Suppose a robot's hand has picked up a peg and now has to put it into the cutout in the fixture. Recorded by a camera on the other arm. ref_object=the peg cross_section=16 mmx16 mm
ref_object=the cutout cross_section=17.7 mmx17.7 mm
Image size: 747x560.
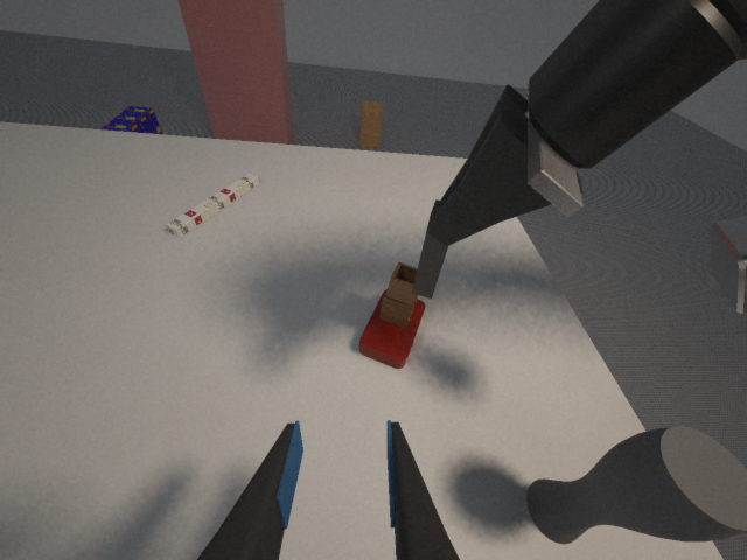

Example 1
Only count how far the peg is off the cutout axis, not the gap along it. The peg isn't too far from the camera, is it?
No, it isn't.

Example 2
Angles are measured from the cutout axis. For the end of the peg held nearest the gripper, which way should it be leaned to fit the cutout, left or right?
right

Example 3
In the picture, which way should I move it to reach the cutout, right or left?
left

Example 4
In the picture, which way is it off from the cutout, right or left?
right

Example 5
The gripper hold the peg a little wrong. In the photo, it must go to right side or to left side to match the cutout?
Left side
